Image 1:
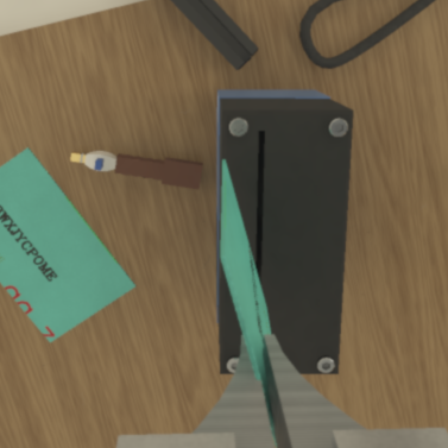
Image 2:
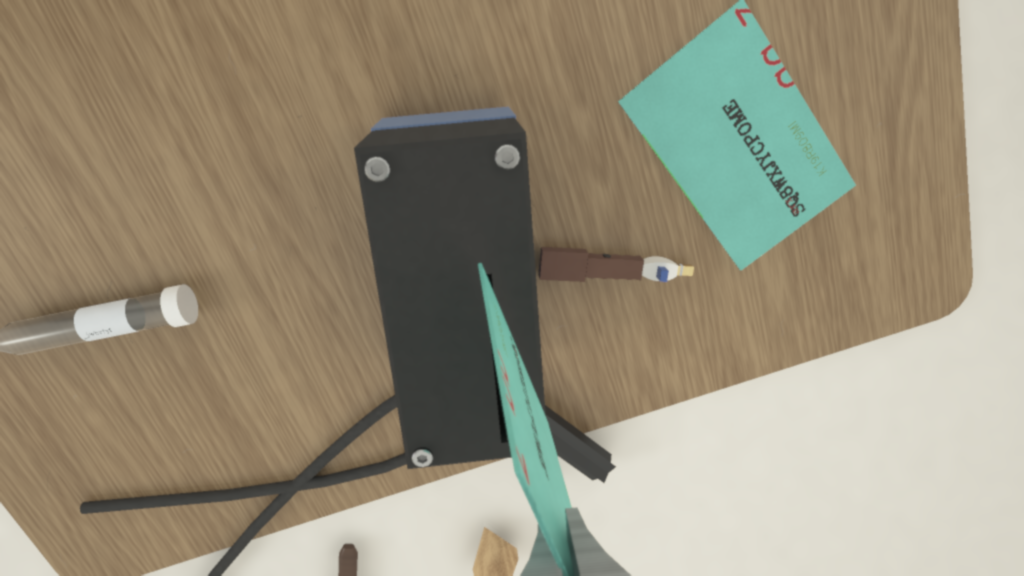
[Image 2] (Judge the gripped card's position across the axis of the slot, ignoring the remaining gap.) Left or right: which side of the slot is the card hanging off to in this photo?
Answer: right
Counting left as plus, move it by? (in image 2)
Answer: 5.8 mm
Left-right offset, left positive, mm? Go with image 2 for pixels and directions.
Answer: -5.8 mm
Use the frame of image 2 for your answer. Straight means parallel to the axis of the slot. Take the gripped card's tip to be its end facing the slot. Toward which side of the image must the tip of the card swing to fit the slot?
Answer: Right
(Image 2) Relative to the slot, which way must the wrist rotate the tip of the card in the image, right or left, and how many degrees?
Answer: Right, 2 degrees
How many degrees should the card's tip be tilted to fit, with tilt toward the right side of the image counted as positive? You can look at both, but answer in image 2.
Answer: 2°
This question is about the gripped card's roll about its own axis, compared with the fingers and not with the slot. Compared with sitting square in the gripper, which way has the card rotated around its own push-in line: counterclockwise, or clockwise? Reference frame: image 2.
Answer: It has rotated counterclockwise, by 16 degrees.
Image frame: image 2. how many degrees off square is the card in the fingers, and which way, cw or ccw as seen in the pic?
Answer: 16° ccw
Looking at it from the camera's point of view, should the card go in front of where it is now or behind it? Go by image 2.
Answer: behind
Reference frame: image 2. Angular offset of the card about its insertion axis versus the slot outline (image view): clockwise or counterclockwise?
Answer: counterclockwise
